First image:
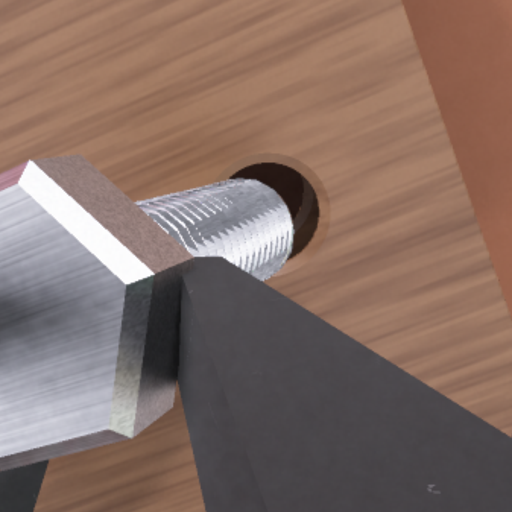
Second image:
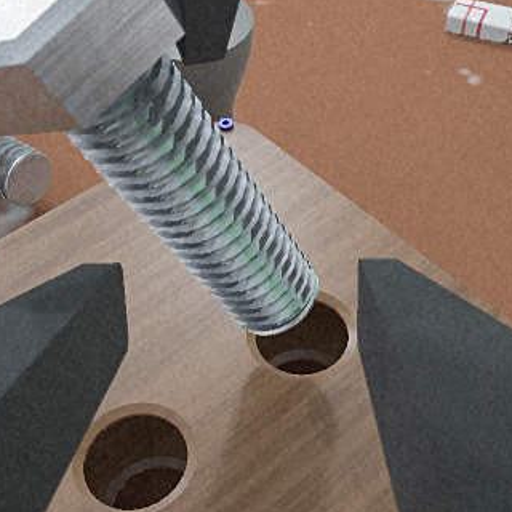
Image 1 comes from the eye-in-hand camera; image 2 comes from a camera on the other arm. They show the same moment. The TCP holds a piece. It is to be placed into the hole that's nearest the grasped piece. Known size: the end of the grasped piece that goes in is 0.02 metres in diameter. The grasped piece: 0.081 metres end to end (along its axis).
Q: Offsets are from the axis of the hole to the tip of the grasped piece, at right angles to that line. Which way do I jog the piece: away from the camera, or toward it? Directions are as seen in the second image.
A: away
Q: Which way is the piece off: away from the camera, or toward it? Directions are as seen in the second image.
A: toward
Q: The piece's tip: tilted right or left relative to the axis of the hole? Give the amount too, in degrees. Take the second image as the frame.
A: 22° right
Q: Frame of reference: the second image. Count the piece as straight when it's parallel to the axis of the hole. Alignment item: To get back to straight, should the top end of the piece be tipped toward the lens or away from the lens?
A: The top end should be tipped 3° away from the lens.
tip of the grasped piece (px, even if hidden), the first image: (243, 230)
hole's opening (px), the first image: (266, 216)
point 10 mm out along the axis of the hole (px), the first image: (270, 226)
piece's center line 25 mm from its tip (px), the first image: (193, 250)
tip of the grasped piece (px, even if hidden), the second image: (276, 296)
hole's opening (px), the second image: (301, 332)
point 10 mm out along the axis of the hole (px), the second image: (301, 305)
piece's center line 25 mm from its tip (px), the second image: (221, 226)
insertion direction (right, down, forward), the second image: [0.02, 0.62, 0.79]
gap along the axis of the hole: 15 mm
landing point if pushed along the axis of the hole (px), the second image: (278, 338)
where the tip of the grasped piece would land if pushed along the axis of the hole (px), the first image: (238, 214)
